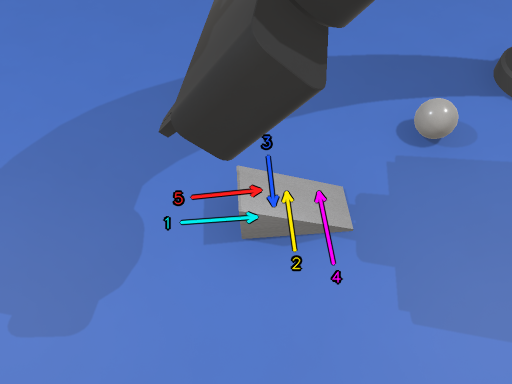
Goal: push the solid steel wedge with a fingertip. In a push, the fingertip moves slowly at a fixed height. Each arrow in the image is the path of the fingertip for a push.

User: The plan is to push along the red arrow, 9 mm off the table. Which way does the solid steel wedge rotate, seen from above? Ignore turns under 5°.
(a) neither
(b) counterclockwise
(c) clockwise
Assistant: c
